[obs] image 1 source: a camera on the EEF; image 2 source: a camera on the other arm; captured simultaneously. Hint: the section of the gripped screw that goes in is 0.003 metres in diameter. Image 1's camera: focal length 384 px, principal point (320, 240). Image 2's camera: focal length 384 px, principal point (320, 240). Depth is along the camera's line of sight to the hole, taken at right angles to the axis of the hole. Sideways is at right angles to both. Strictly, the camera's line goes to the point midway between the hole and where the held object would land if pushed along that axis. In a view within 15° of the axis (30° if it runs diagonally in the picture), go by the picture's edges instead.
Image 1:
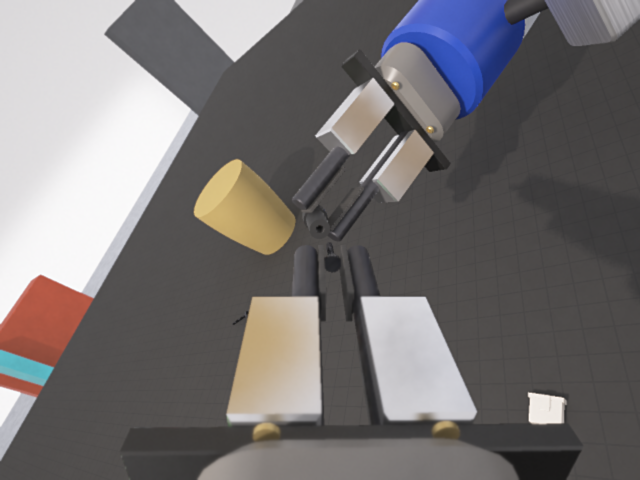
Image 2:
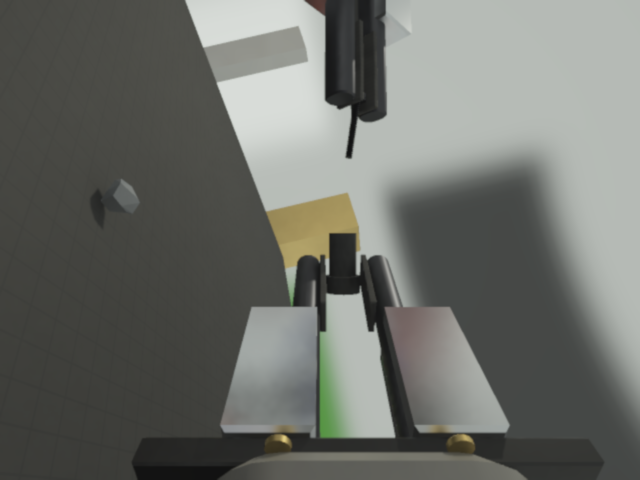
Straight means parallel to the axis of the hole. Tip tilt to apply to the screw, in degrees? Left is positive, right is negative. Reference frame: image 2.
-8°
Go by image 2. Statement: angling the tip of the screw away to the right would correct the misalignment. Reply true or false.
true
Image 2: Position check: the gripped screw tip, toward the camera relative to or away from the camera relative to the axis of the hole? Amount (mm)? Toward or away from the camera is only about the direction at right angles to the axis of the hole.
2 mm toward
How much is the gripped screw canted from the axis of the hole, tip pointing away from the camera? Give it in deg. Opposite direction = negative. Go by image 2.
-2
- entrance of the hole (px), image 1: (319, 229)
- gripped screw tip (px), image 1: (329, 244)
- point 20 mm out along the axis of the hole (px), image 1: (325, 243)
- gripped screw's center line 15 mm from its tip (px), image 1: (331, 255)
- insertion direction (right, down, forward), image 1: [-0.14, -0.37, 0.92]
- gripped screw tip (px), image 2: (348, 158)
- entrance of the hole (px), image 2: (342, 233)
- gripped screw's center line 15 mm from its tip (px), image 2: (354, 120)
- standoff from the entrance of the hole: 30 mm
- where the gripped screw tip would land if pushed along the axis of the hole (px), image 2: (348, 233)
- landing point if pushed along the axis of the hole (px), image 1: (320, 223)
